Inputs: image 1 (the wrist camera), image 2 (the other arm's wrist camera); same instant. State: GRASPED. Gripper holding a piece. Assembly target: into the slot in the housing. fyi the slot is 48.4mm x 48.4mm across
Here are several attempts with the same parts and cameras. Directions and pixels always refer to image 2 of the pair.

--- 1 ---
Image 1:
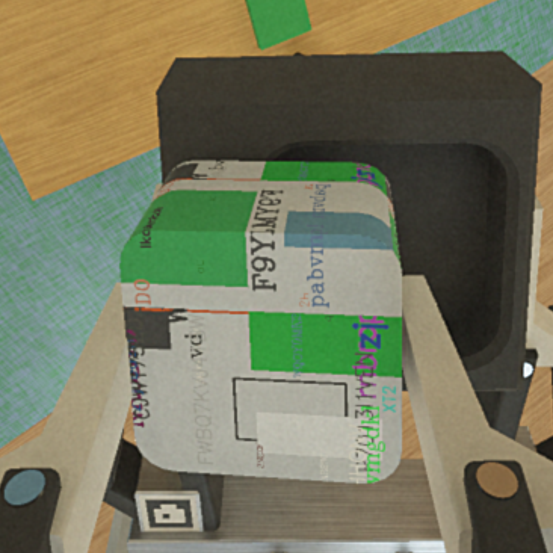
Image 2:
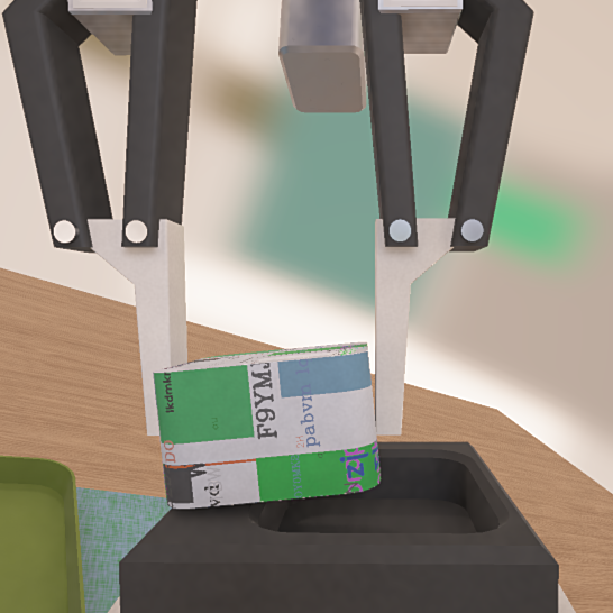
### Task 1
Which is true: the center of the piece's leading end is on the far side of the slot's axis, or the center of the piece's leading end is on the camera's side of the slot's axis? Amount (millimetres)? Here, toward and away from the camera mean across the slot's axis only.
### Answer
Far side, 2.9 mm
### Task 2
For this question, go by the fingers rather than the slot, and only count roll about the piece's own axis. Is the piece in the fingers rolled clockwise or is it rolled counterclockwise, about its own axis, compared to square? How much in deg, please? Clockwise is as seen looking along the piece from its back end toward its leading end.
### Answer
0 degrees
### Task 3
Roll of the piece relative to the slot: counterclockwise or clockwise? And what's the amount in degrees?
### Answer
Counterclockwise, 1 degree
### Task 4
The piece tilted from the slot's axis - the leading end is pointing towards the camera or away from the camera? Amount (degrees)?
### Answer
Towards, 2 degrees
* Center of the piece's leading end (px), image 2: [286, 466]
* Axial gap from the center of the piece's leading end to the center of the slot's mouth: 3.1 mm

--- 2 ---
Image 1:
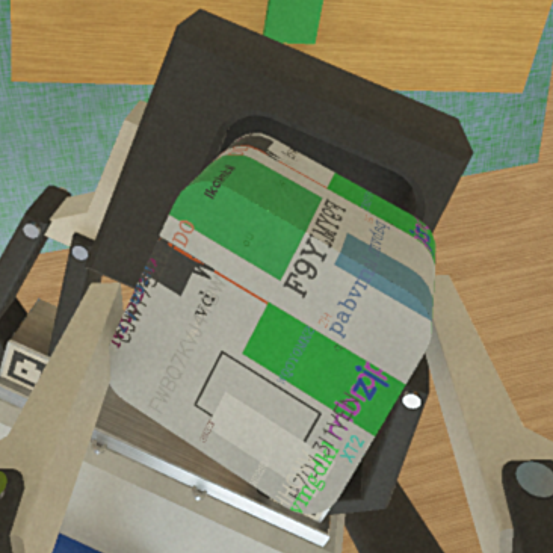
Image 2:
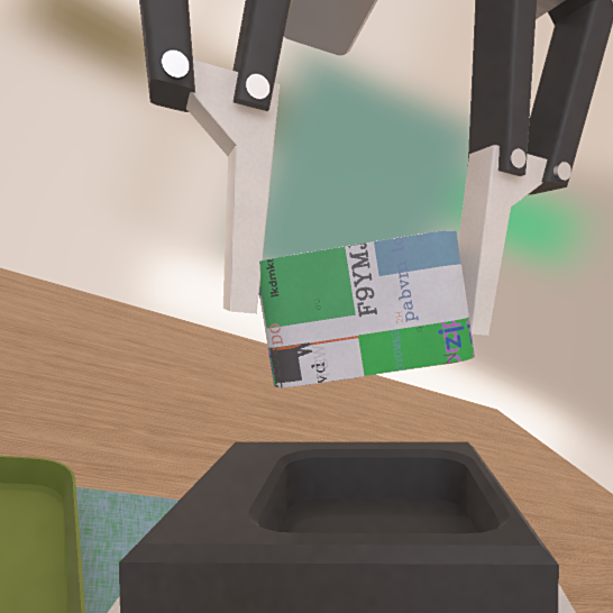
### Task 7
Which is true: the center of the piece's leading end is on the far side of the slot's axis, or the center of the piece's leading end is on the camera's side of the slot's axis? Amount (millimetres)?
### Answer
Far side, 8.0 mm
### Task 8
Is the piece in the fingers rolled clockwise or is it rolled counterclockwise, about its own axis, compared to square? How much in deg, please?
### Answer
Clockwise, 27 degrees
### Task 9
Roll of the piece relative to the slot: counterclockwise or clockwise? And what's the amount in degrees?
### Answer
Clockwise, 2 degrees
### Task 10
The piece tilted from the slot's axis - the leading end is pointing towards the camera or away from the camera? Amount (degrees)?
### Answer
0 degrees
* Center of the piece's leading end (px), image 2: [375, 362]
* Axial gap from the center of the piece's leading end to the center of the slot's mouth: 27.1 mm

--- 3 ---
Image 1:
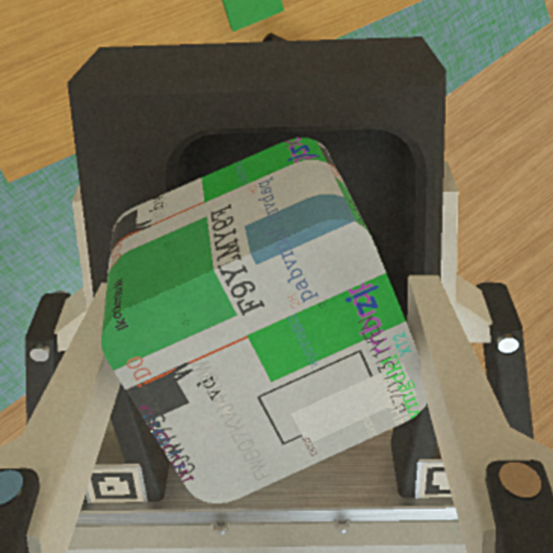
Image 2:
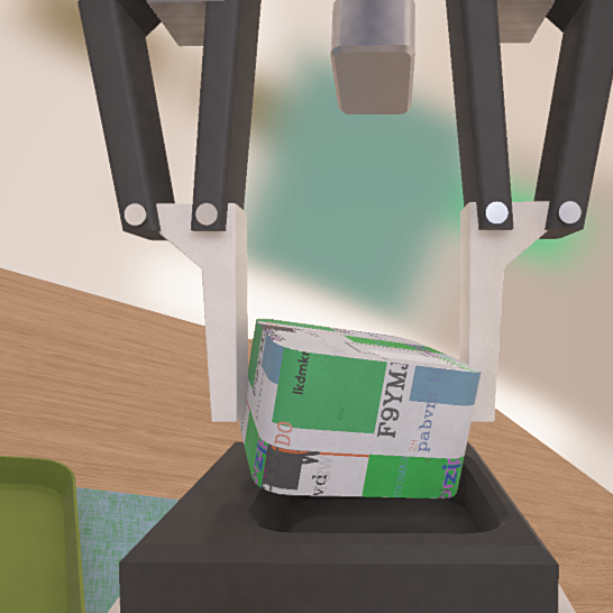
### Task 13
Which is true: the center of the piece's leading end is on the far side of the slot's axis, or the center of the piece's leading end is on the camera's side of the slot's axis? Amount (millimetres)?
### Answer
Far side, 0.6 mm
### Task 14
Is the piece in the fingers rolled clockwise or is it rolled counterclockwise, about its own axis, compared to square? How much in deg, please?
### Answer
Counterclockwise, 19 degrees
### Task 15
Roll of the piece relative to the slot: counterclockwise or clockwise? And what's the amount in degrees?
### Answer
Counterclockwise, 19 degrees
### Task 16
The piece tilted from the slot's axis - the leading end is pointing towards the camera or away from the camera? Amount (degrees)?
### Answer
Away, 3 degrees
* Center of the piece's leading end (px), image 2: [339, 453]
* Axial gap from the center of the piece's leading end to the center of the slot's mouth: 6.6 mm

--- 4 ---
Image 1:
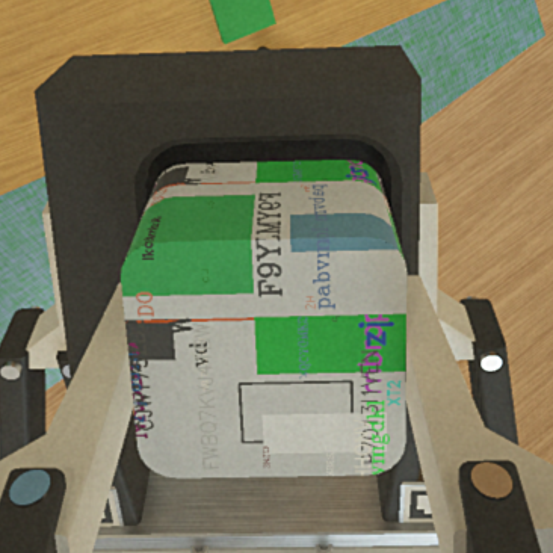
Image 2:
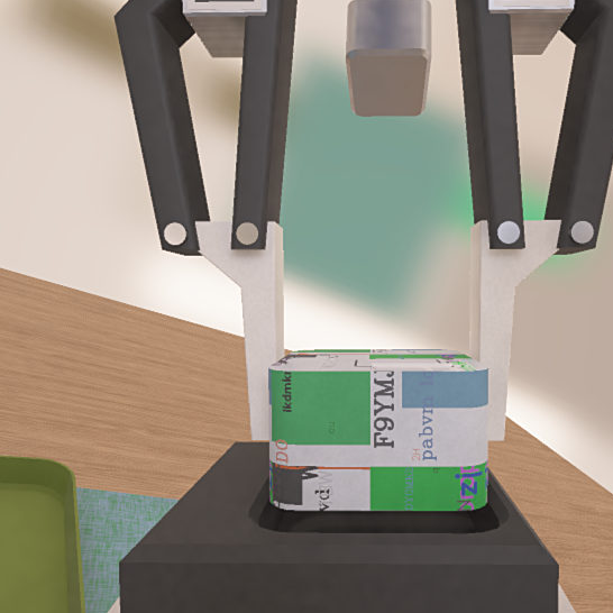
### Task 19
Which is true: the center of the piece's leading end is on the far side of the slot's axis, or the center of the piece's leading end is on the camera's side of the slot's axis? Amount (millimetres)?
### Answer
0.0 mm
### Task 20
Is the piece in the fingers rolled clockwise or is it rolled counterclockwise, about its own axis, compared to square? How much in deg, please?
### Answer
0 degrees
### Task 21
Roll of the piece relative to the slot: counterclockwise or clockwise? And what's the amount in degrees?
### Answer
0 degrees
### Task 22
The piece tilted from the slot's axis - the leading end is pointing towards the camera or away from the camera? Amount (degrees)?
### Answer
0 degrees
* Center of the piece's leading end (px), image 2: [376, 471]
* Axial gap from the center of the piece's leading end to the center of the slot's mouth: 2.4 mm

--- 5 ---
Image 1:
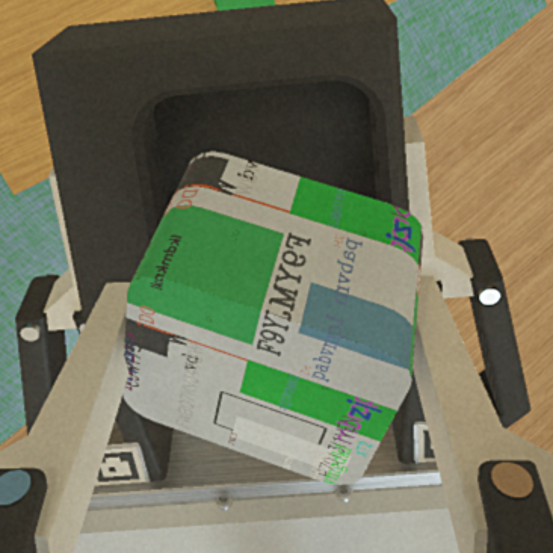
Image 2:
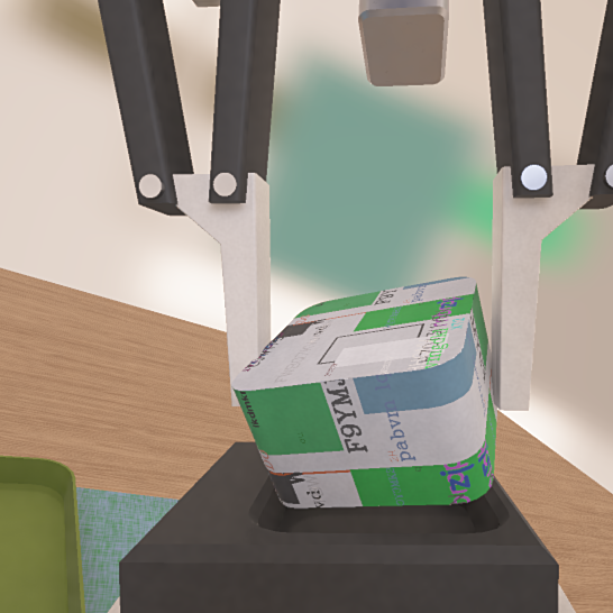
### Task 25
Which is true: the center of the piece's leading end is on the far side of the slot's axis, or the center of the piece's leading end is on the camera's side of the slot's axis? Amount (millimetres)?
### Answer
Camera's side, 5.3 mm
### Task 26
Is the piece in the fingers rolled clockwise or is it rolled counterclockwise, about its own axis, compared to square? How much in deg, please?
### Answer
Clockwise, 11 degrees
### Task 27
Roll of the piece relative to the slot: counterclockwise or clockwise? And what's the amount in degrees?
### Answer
Clockwise, 18 degrees
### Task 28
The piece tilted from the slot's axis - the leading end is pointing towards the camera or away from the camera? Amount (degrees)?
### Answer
Away, 19 degrees
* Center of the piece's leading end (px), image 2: [395, 435]
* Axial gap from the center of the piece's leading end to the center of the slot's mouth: 12.5 mm
